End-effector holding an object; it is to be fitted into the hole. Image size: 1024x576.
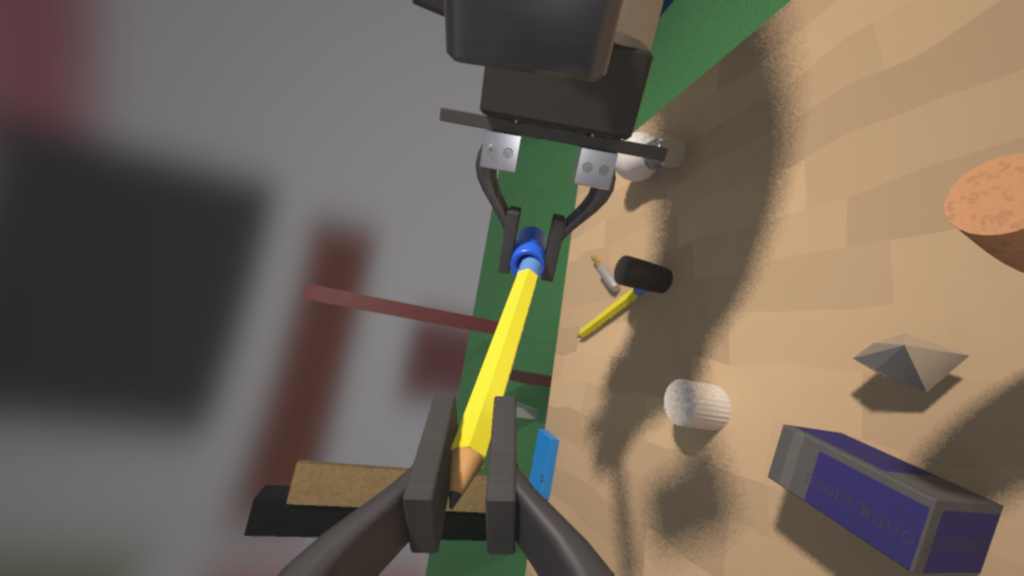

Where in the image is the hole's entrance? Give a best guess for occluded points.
(527, 265)

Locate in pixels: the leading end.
(531, 266)

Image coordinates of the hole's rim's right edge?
(538, 267)

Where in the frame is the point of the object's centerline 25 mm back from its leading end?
(522, 291)

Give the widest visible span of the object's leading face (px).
17

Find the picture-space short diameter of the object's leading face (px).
15

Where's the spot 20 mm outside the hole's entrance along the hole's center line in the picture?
(524, 282)

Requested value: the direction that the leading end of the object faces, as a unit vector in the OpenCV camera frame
[0.20, -0.52, 0.83]

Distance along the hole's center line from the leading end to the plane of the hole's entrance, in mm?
2 mm

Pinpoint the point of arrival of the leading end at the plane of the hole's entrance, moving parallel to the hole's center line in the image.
(531, 264)

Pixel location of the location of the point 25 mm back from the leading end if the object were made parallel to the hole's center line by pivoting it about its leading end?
(528, 288)

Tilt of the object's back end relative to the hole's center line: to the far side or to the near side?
far side

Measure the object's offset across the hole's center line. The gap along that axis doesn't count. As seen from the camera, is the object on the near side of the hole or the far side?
near

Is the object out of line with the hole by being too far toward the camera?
Yes
